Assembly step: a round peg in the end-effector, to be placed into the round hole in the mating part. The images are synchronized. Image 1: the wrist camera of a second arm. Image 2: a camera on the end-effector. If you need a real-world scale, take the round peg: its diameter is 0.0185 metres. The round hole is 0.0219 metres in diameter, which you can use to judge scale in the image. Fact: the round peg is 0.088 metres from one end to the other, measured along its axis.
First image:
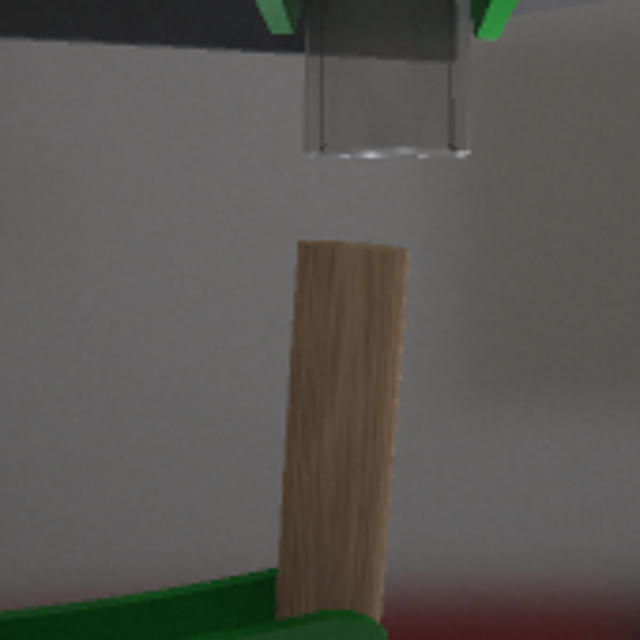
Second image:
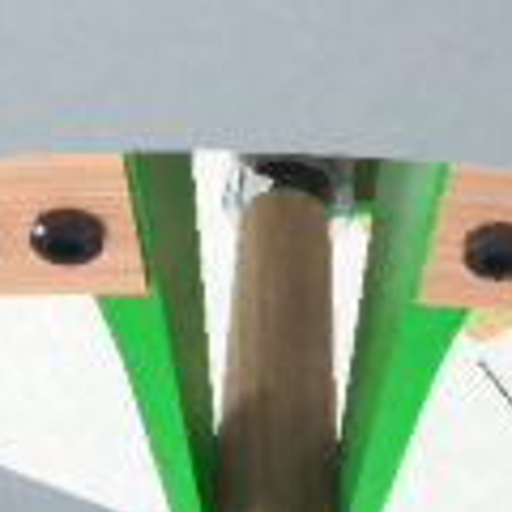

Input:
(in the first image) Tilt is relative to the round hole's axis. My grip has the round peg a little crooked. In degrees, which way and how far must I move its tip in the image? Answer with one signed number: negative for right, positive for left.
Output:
4°
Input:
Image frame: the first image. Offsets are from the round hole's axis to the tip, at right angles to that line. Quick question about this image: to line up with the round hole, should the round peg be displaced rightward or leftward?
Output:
It should be displaced rightward.
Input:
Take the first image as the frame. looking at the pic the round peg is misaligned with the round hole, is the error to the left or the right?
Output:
to the left
